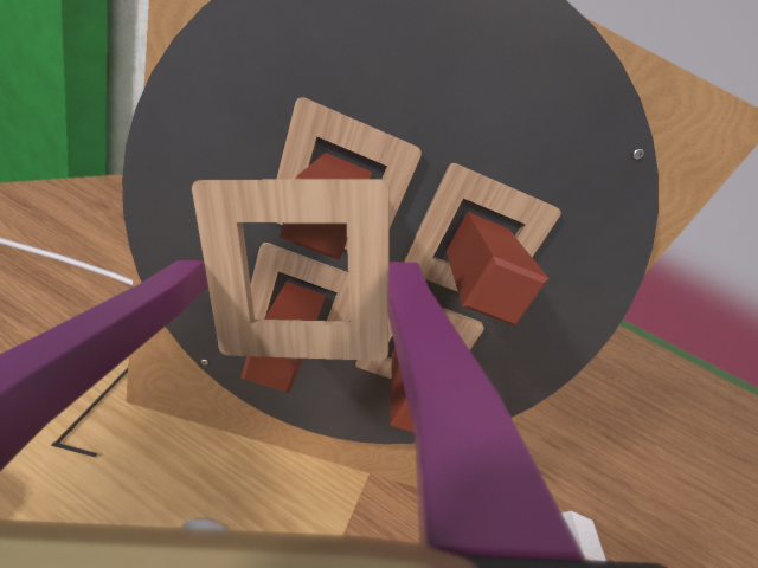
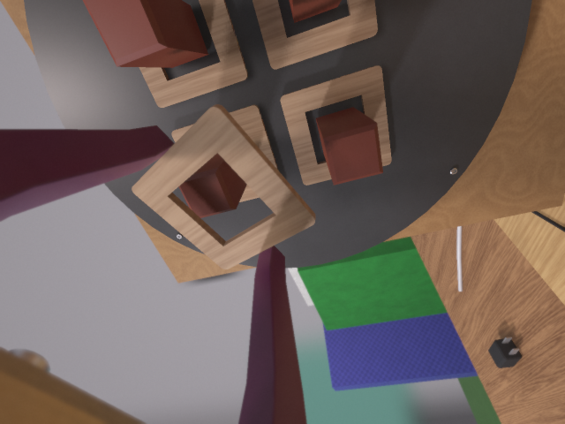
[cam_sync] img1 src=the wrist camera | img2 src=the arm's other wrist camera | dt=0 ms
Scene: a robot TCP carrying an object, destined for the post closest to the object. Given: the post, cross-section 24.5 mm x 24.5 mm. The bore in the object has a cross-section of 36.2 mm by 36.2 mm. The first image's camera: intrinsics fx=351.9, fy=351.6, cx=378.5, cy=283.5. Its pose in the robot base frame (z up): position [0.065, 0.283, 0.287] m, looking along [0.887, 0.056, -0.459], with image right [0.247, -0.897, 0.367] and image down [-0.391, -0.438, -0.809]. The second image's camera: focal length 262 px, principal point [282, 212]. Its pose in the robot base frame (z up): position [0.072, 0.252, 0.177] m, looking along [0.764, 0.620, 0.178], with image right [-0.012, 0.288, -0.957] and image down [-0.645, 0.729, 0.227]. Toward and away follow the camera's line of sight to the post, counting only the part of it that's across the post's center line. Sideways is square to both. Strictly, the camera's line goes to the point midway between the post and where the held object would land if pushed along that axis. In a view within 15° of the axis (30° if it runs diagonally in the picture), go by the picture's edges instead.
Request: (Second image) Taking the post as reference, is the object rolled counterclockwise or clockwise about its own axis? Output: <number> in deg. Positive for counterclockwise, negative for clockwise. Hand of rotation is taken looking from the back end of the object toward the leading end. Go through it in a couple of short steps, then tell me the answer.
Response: Across its leading end, its midline runs from [171, 148] to [267, 244]
Matched to the post, that would run from [192, 136] to [248, 249]
So it's rolled about 22° counterclockwise
Answer: 22
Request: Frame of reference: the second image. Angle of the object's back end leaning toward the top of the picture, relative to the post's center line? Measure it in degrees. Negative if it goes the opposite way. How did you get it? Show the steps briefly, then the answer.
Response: Leading end at [223, 200]
10 mm back along its center line: [215, 213]
If it were straight, that would be at [218, 210]
The difference has a component of 2.5 px toward the bottom of the picture
At about 2.05 px/mm, that's 2.5 / 2.05 = 1.2 mm
Its back end leans asin(1.2 / 10) = 7° that way, so its leading end points toward the top of the picture
Answer: -7
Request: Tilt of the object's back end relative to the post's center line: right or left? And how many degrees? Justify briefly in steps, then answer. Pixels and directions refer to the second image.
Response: Leading end at [223, 200]
10 mm back along its center line: [215, 213]
If it were straight, that would be at [218, 210]
The difference has a component of 2.7 px left
At about 2.28 px/mm, that's 2.7 / 2.28 = 1.2 mm
Its back end leans asin(1.2 / 10) = 7° that way, so its leading end points right
Answer: 7° left
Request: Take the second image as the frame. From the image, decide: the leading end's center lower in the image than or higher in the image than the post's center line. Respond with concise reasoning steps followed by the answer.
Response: Leading end at [223, 200], post at [205, 196]
Gap along the axis ≈ 13.8 mm
Pushed straight on, it lands at [230, 188]
Its miss has a component of 8.2 px toward the top of the picture
Scale that way ≈ 1.79 px/mm
Offset = 8.2 / 1.79 = 4.6 mm
Answer: Higher
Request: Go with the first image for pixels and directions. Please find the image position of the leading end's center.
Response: [299, 273]
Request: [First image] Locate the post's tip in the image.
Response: [317, 222]
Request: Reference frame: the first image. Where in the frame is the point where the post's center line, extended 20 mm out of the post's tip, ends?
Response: [305, 243]
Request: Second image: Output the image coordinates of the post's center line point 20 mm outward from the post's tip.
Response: [191, 215]
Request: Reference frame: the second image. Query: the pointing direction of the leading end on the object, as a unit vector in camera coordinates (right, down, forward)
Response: [0.17, -0.57, 0.80]
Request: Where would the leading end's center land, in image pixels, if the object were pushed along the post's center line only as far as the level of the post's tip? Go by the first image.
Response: [308, 256]
